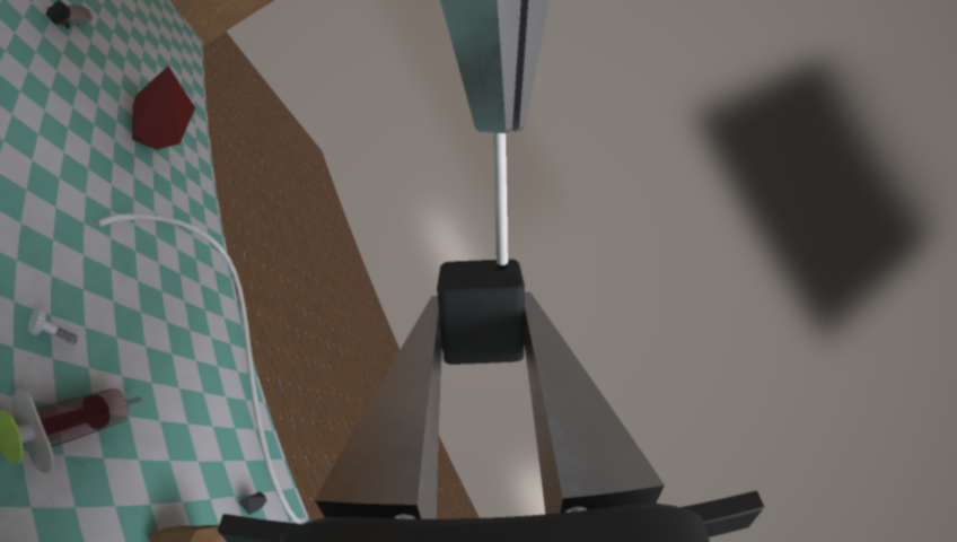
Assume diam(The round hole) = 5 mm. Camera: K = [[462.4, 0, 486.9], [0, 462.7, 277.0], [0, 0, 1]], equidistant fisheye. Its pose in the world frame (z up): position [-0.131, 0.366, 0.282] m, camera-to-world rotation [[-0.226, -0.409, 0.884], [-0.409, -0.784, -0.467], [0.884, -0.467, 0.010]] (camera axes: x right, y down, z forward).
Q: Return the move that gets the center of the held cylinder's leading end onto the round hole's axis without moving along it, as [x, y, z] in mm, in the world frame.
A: [-0.6, 0.4, -1.0]

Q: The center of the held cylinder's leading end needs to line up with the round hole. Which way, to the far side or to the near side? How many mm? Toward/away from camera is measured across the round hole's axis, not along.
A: 1 mm to the near side

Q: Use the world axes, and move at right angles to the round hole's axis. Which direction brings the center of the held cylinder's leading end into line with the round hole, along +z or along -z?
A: -z

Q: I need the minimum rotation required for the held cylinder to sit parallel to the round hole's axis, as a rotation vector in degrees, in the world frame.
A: [0, 0, 0]

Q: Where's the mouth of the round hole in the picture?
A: [499, 267]

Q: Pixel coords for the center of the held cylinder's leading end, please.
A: [502, 263]

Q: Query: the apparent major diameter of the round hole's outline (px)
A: 13

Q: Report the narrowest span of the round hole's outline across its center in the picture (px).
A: 5

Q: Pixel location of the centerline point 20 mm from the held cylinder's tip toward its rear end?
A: [501, 212]

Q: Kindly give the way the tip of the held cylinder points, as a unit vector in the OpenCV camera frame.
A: [0.03, 0.90, 0.43]

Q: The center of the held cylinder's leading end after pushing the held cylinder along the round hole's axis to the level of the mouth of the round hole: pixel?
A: [502, 266]

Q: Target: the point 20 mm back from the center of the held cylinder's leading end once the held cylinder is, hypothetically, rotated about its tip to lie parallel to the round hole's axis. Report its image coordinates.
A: [501, 212]

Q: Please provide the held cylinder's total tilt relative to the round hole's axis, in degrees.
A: 0
